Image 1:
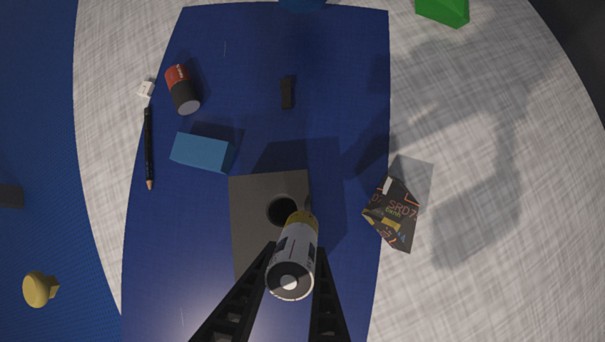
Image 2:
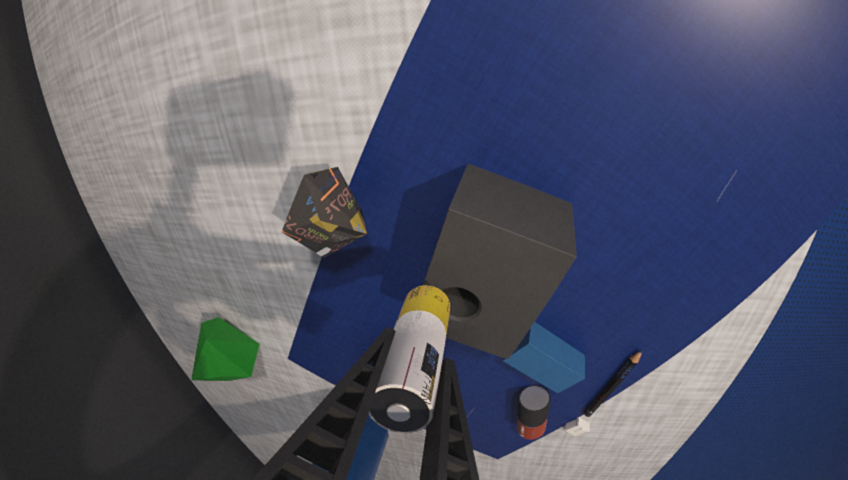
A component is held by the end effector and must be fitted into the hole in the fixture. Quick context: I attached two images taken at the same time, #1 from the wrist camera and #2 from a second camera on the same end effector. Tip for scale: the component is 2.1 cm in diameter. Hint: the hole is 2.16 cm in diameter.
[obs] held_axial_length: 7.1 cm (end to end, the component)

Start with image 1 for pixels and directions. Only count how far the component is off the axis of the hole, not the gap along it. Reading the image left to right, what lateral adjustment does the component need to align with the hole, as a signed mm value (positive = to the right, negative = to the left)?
-15.5 mm
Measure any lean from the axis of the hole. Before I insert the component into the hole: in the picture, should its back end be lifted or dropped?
Lifted
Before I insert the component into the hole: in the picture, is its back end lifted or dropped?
Dropped
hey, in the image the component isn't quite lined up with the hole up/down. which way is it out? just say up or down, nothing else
down
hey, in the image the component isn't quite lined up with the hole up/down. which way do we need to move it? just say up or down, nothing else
up
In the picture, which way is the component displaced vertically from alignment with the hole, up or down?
Down
